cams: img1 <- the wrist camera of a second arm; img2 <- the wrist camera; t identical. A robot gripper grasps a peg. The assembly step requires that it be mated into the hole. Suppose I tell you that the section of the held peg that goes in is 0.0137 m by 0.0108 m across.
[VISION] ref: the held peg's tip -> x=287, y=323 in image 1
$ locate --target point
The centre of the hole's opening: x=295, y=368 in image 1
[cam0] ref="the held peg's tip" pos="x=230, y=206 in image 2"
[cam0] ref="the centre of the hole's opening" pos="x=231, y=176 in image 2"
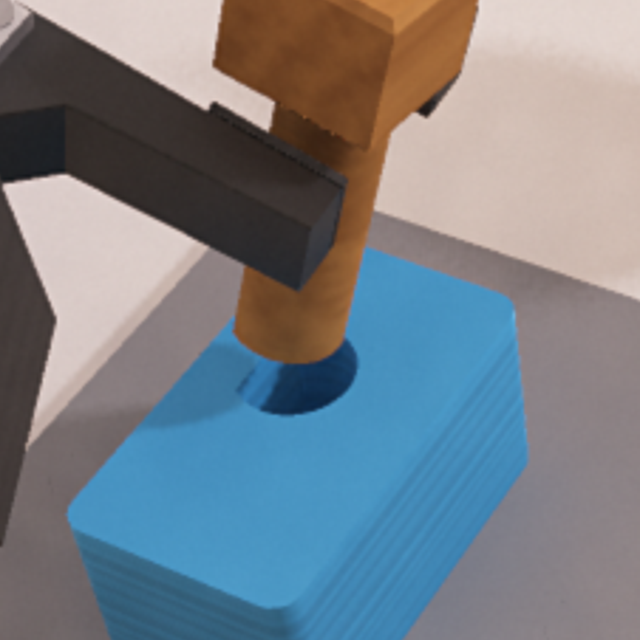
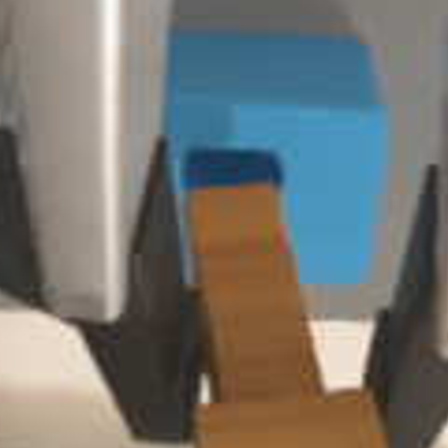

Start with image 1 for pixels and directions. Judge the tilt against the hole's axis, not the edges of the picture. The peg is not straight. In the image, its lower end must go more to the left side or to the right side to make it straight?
right

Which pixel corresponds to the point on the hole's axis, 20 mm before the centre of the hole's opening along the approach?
x=269, y=248

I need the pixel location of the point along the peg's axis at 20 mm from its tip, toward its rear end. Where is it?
x=313, y=194

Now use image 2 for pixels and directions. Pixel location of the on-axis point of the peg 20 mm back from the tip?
x=252, y=320

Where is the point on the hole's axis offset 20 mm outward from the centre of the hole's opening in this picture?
x=225, y=256

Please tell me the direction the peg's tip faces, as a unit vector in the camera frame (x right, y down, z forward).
[-0.18, -0.85, 0.50]

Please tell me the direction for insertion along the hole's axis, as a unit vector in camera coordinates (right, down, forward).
[-0.02, -0.71, 0.70]

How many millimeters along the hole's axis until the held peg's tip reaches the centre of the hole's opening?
7.9 mm

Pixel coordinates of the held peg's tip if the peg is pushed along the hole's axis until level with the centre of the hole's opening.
x=232, y=177

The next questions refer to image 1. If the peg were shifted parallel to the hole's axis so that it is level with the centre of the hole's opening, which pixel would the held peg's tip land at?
x=296, y=368
